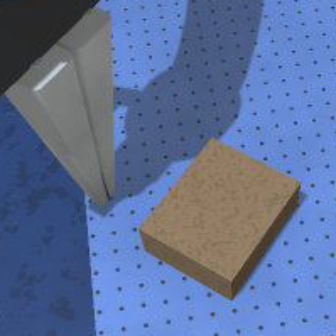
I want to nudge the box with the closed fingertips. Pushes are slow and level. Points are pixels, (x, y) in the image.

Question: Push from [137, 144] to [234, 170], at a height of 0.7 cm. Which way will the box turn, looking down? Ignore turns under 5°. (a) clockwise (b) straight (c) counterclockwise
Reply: a
